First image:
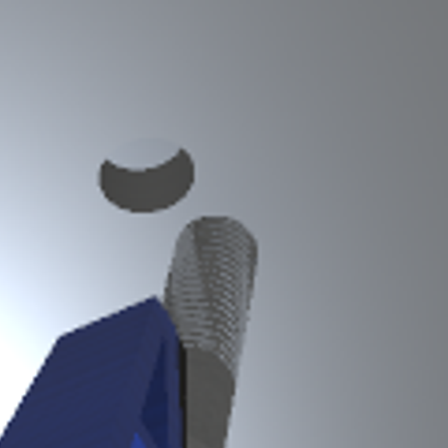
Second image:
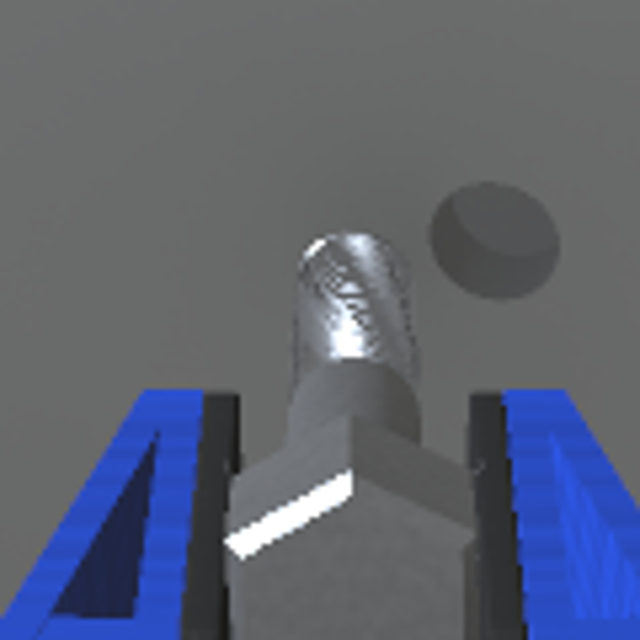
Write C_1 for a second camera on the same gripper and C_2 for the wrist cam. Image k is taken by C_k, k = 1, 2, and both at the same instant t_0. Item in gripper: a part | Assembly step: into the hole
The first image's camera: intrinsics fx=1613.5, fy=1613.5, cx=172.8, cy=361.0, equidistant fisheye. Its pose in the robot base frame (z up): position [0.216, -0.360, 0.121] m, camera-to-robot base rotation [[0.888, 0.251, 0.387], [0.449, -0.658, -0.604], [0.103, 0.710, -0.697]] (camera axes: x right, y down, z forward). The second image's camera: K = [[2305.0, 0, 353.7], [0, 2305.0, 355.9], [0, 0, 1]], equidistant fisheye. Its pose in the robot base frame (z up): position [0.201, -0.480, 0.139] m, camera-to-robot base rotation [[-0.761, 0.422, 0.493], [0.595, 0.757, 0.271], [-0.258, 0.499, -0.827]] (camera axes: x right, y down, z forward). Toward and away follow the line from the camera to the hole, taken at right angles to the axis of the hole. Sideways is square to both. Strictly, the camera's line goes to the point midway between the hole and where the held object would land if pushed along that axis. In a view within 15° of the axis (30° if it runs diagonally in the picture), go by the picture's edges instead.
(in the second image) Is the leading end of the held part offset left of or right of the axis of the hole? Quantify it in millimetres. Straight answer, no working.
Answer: 7.2 mm left

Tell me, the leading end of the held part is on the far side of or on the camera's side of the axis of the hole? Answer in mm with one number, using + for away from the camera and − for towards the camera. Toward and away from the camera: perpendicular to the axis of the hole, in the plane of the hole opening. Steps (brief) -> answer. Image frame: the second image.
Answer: The second image: leading end at (354, 283), hole at (494, 242)
The first image: leading end at (217, 249), hole at (146, 176)
Let g be the gap along the axis, d the offset away from the second image's camera, and s the offset to the right in the second image
s ≈ -7.2 mm
In the second image it looks 6.4 mm out along the axis: 0.5 g + 0.86 d + 0.04 s = 6.4
In the first image it looks 7.8 mm out along the axis: 0.63 g + 0.04 d - 0.77 s = 7.8
Solving: g = 3.2 mm, d = 5.9 mm
Answer: 5.9

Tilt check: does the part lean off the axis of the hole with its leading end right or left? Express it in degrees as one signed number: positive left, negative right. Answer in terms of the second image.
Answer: 11

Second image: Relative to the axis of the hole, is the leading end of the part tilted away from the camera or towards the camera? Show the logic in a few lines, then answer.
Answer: If it were straight, the part would be seen about 33° from end-on
It's seen about 21° from end-on
Its rear end leans 33 - 21 = 12° towards the camera, so its leading end points away from the camera
Answer: Away

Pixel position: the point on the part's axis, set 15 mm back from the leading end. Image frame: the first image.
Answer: (198, 340)

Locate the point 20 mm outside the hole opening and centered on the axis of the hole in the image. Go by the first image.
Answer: (168, 326)

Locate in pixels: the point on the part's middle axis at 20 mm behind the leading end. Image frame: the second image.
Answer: (354, 407)

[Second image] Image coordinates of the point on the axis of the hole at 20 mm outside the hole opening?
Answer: (424, 395)

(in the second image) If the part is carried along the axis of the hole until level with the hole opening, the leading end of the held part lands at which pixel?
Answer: (366, 261)

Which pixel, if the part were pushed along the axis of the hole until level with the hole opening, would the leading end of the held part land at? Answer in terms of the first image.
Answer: (213, 227)

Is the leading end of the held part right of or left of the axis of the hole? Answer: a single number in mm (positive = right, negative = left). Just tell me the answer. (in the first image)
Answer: 5.3

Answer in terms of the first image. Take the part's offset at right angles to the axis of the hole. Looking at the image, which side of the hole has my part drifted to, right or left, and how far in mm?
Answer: Right, 5.3 mm
